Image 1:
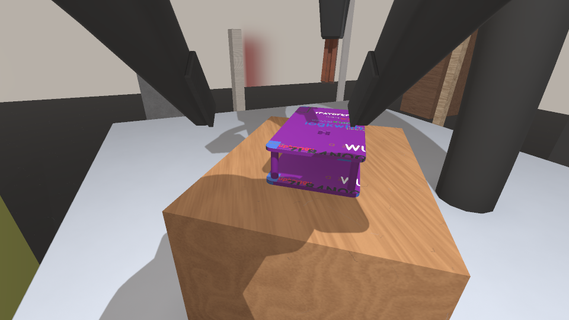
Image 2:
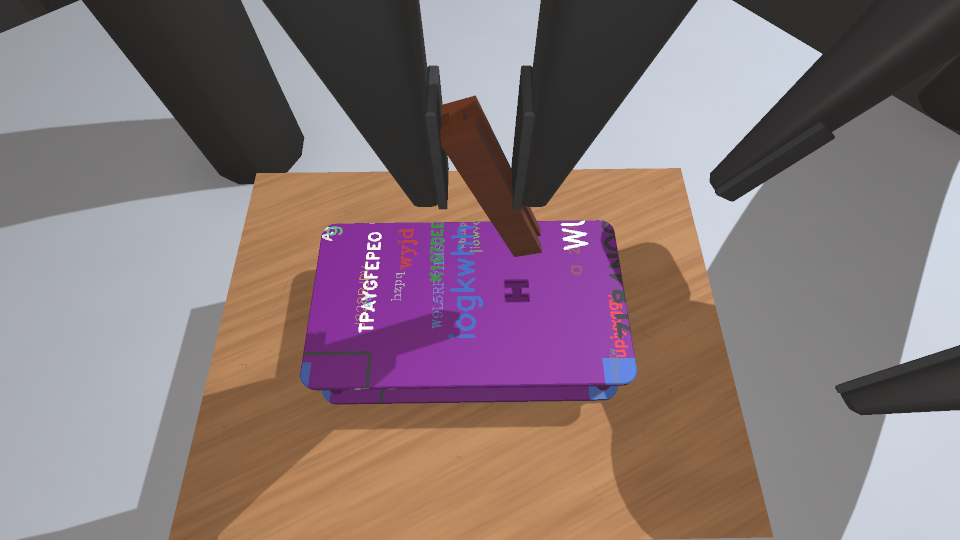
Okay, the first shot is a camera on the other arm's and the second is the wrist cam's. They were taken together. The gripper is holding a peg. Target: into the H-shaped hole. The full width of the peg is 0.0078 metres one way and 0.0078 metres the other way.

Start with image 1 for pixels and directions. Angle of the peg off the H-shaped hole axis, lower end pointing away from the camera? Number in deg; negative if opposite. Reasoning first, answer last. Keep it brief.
If it were straight, the peg would be seen about 81° from end-on
It's seen about 101° from end-on
Its rear end leans 101 - 81 = 20° away from the camera, so its lower end points towards the camera
Final answer: -20

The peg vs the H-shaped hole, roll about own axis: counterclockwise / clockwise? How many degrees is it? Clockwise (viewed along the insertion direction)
Clockwise, 1°
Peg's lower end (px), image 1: (327, 82)
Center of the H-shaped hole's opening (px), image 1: (324, 132)
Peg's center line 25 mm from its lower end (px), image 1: (331, 42)
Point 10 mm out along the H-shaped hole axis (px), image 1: (325, 118)
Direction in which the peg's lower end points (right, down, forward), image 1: [-0.09, 0.99, 0.11]
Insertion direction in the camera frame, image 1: [-0.01, 0.90, 0.44]
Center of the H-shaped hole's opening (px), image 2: (516, 290)
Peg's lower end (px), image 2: (527, 242)
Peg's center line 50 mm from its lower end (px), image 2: (459, 122)
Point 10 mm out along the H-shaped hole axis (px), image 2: (518, 278)
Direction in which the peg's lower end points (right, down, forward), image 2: [0.34, 0.40, 0.85]
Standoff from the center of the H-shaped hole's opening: 34.6 mm
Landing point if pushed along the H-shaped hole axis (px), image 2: (518, 292)
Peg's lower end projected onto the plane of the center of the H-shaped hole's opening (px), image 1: (322, 132)

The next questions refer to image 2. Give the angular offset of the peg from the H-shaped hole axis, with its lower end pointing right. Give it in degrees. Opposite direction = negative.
19

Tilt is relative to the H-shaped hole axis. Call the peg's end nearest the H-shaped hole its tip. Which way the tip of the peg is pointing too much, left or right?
It points too much to the right.
